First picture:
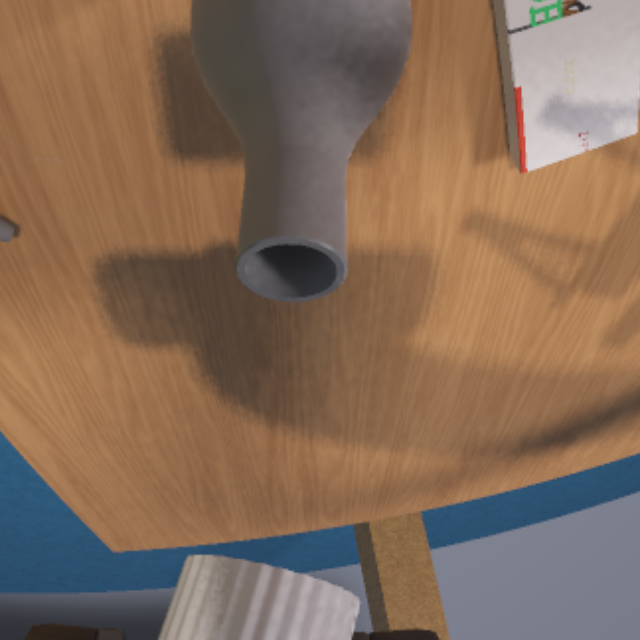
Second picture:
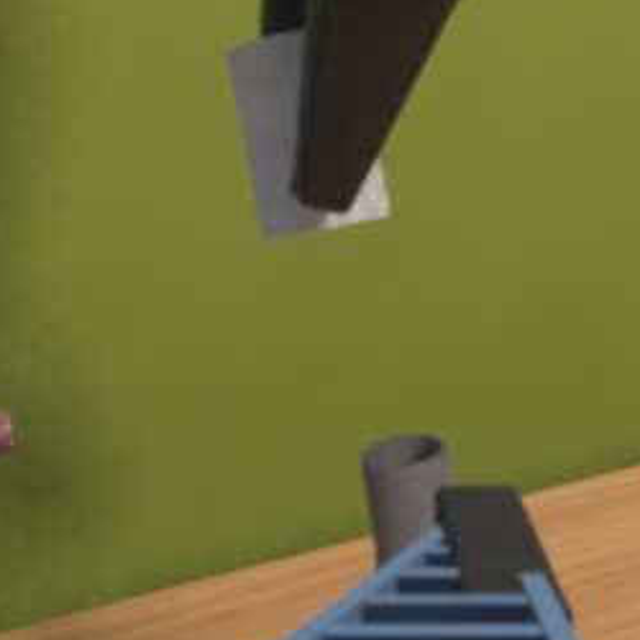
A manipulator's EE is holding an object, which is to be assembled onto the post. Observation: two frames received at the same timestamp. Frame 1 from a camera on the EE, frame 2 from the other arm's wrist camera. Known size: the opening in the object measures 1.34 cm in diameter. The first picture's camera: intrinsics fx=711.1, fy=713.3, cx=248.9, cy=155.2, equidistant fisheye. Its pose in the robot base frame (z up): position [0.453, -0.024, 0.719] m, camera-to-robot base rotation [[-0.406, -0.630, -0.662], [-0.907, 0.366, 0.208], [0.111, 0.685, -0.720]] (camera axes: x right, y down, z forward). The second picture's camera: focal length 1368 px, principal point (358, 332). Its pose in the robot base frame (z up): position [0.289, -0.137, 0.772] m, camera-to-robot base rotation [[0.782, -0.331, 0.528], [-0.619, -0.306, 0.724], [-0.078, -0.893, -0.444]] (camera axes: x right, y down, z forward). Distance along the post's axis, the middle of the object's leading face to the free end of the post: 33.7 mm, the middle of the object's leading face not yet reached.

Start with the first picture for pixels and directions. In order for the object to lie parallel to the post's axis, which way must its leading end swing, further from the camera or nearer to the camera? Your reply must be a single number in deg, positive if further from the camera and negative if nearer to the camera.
-0.5

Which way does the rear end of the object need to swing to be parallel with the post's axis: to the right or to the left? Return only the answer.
right

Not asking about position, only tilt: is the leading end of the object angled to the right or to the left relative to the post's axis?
right

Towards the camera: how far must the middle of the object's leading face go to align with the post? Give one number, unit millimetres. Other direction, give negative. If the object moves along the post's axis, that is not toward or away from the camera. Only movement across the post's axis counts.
5.9

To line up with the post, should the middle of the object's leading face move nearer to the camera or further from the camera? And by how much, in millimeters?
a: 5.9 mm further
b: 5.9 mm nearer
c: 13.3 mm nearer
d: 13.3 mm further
b
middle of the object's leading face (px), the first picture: (272, 584)
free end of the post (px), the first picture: (291, 272)
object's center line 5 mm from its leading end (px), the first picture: (258, 631)
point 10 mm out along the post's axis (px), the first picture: (287, 349)
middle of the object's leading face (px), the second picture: (326, 227)
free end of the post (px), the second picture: (404, 450)
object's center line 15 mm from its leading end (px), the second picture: (305, 116)
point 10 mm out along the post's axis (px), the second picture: (394, 384)
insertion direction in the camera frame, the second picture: [0.15, 0.95, 0.28]
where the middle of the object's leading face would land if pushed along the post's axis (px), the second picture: (364, 459)
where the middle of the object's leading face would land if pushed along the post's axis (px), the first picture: (289, 300)
